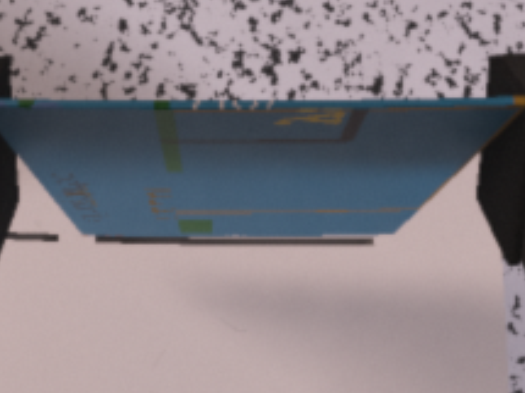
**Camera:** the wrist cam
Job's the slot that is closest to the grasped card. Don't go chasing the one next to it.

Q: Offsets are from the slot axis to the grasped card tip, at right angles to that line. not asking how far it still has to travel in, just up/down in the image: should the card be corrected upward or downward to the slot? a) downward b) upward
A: b
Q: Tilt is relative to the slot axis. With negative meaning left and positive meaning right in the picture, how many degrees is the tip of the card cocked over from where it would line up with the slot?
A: 6°
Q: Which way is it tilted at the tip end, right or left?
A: right
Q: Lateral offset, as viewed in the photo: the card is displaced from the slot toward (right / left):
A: Left
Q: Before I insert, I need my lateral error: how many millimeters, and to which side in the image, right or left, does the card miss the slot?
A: 2.4 mm, left
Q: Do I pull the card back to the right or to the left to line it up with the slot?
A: right
